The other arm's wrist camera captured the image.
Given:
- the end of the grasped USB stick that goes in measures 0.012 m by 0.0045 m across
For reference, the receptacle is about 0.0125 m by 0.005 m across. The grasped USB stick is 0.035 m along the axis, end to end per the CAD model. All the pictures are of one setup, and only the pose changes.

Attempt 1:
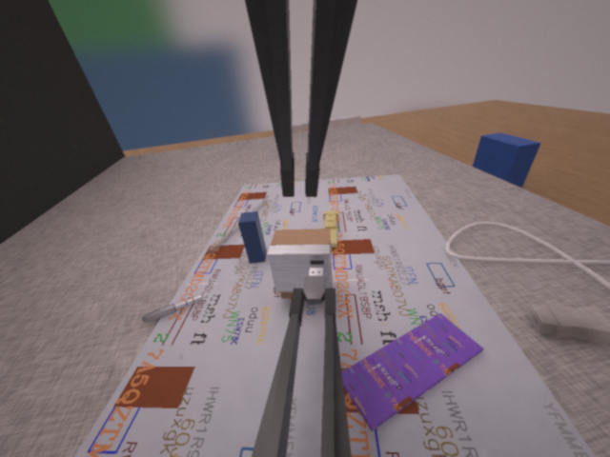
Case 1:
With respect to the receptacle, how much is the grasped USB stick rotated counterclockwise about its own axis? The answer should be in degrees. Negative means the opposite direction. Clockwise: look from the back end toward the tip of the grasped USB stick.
0
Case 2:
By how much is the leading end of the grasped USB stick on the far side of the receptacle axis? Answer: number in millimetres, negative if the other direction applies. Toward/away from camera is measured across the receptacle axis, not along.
0
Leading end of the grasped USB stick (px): [316, 269]
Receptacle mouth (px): [317, 262]
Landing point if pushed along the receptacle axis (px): [317, 262]
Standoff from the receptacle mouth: 10 mm

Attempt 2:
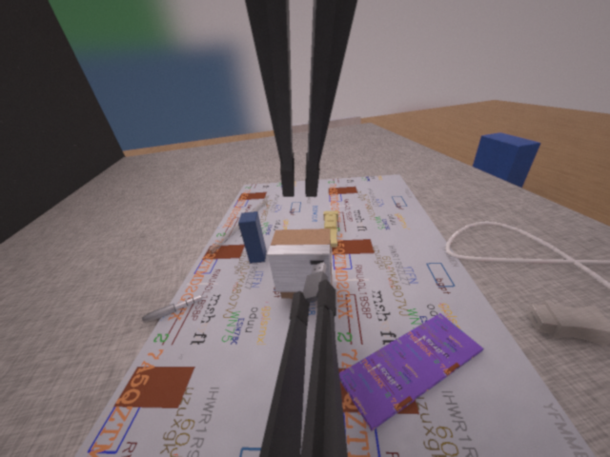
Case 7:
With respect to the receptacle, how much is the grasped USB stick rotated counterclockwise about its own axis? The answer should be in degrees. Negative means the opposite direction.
31
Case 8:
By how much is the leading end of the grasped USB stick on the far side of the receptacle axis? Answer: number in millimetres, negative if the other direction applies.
-1
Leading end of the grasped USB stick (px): [319, 265]
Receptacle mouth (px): [317, 262]
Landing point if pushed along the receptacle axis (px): [320, 261]
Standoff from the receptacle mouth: 5 mm

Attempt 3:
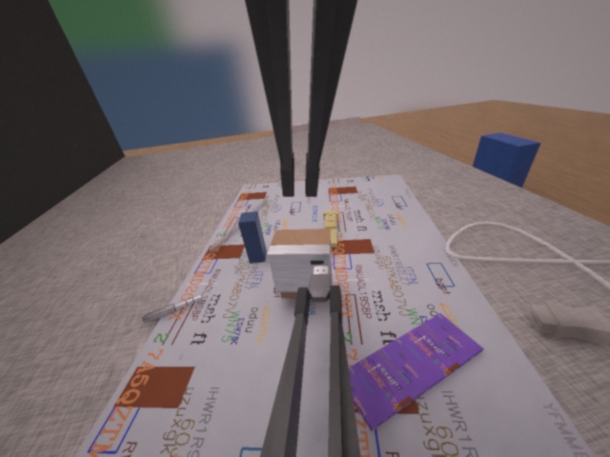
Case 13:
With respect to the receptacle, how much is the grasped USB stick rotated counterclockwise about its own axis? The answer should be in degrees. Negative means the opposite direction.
2
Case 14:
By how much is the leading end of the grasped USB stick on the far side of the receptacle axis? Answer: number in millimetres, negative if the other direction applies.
-2
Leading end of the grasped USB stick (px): [321, 267]
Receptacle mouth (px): [317, 262]
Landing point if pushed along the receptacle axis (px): [321, 260]
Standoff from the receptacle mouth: 9 mm

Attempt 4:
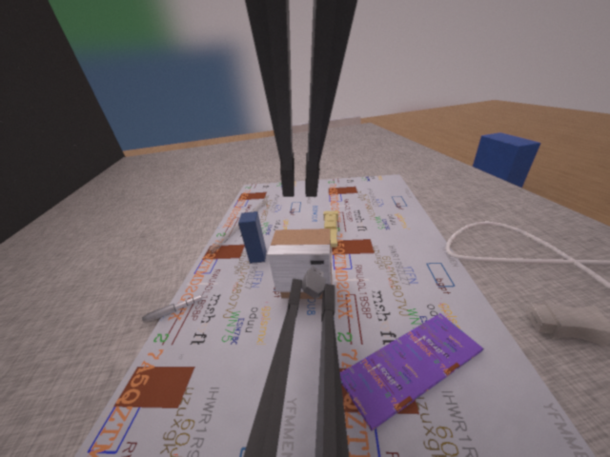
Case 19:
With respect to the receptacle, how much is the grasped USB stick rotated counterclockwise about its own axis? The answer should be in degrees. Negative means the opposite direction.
-34
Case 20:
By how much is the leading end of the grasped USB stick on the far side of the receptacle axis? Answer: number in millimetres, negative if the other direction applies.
2
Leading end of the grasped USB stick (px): [316, 270]
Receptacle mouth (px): [317, 262]
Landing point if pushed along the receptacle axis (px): [317, 264]
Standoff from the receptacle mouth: 9 mm
